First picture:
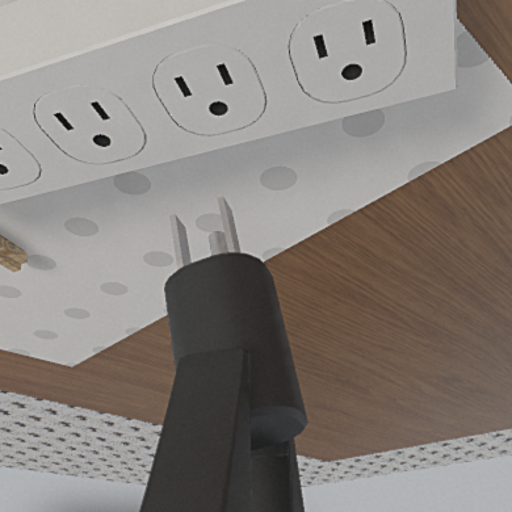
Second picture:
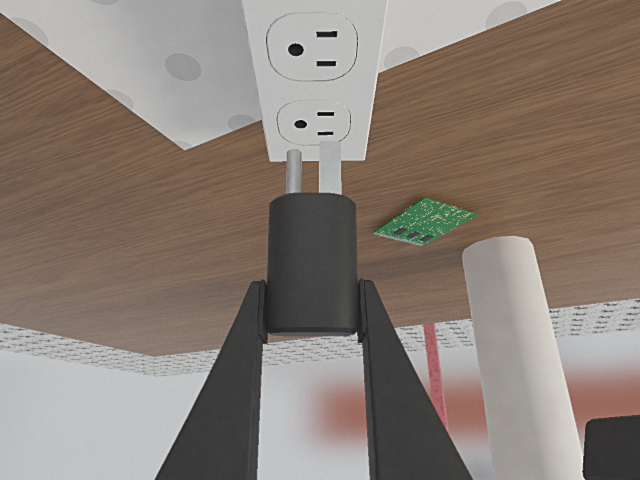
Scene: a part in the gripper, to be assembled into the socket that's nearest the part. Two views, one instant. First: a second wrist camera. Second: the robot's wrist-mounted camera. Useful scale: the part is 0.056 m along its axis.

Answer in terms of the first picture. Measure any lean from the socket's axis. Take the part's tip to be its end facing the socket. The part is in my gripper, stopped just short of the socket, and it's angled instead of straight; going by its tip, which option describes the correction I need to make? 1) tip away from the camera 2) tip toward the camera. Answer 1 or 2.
2

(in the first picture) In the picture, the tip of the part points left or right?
left

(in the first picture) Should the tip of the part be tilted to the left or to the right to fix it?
The tip should be tilted to the right.
